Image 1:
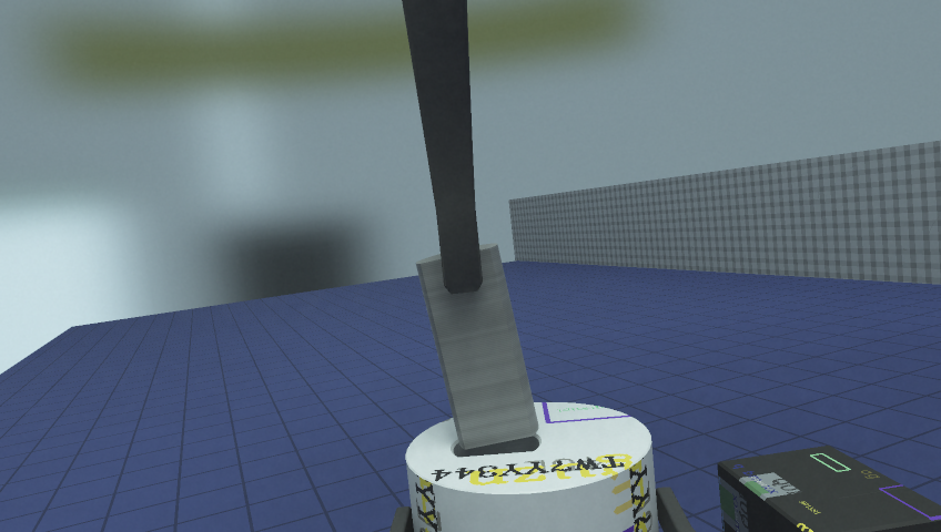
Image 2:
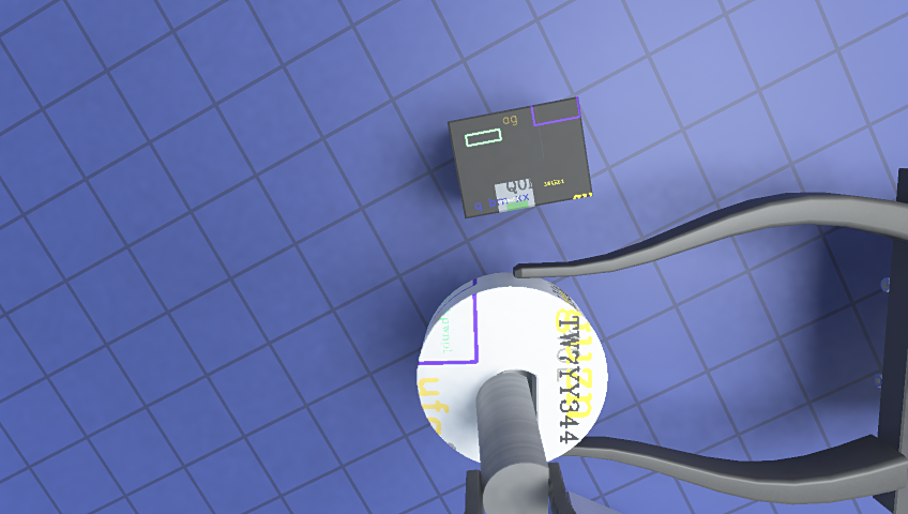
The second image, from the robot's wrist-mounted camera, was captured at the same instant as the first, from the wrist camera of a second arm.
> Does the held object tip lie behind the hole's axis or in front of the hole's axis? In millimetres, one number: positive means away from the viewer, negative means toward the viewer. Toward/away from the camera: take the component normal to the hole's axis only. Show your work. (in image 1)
Image 1: tip at (498, 433), hole at (495, 443)
Image 2: tip at (508, 401), hole at (516, 402)
Let g be the gap along the axis, d the offset away from image 1's camera, and s the offset to the right in image 1
s ≈ 0.9 mm
In image 1 it looks 2.2 mm out along the axis: 0.94 g + 0.35 d = 2.2
In image 2 it looks -2.5 mm across the axis (right is positive): -1.0 d + 0.08 s = -2.5
Solving: g = 1.4 mm, d = 2.6 mm
Final answer: 2.6
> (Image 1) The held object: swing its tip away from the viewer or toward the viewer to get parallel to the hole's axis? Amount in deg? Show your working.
If it were straight, the held object would be seen about 71° from end-on
It's seen about 69° from end-on
Its back end leans 71 - 69 = 2° toward the viewer, so its tip points away from the viewer
Final answer: 2° toward
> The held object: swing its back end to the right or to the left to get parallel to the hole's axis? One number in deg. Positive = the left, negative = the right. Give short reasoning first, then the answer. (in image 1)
Tip at (498, 433)
30 mm back along its center line: (470, 311)
If it were straight, that would be at (486, 307)
The difference has a component of 16.3 px to the left
At about 4.35 px/mm, that's 16.3 / 4.35 = 3.7 mm
Its back end leans asin(3.7 / 30) = 7° that way, so its tip points to the right
Final answer: -7
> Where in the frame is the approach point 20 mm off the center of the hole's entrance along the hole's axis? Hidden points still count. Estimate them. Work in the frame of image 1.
(487, 359)
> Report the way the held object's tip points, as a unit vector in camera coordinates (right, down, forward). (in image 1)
[0.23, 0.97, 0.11]
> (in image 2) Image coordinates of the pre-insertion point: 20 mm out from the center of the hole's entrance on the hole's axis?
(521, 432)
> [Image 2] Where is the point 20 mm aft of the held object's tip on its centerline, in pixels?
(514, 440)
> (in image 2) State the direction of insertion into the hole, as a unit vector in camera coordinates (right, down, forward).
[0.04, -0.17, 0.99]
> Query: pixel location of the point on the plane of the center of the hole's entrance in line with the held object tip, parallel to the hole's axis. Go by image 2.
(508, 400)
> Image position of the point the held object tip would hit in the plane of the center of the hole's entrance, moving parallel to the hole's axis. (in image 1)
(499, 439)
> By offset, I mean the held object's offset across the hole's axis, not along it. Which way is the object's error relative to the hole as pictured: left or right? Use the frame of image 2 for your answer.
Left
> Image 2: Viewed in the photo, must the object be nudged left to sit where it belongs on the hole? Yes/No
No
